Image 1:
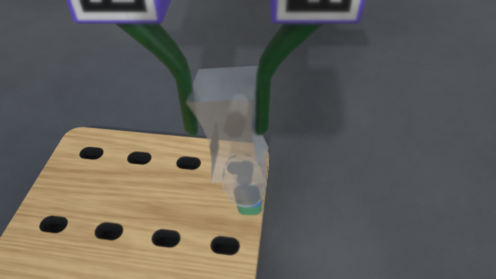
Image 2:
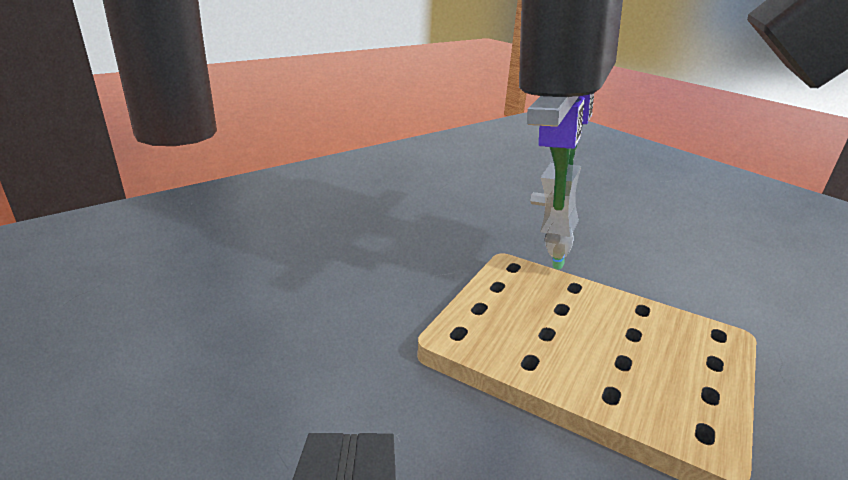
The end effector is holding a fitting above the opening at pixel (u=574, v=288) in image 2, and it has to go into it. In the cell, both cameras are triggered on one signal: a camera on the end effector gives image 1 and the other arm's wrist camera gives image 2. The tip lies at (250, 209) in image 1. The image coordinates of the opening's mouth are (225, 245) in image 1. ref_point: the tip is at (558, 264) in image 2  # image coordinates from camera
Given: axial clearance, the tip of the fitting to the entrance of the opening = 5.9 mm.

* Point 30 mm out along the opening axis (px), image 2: (586, 236)
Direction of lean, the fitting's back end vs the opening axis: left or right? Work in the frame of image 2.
Left
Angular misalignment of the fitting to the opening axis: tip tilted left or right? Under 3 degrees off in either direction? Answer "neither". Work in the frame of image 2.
Right
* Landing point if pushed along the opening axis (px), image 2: (556, 274)
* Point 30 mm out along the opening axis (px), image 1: (218, 201)
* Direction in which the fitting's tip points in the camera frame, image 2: [0.12, 0.83, 0.54]
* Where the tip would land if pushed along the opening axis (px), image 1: (250, 217)
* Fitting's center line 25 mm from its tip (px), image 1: (240, 160)
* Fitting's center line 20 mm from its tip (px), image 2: (559, 232)
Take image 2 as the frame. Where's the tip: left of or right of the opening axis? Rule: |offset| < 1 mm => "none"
Left
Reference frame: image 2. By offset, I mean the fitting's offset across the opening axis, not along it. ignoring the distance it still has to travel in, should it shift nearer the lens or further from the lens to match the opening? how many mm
nearer the lens, 9.4 mm
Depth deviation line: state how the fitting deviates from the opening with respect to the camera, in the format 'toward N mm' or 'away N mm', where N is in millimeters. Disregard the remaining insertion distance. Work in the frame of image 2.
away 9.4 mm
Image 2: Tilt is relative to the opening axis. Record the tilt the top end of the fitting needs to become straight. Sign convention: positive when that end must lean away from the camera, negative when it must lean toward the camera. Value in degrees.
6°
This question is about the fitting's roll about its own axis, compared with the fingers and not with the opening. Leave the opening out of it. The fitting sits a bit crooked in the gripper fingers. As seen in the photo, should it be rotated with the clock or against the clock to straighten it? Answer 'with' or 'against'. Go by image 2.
against
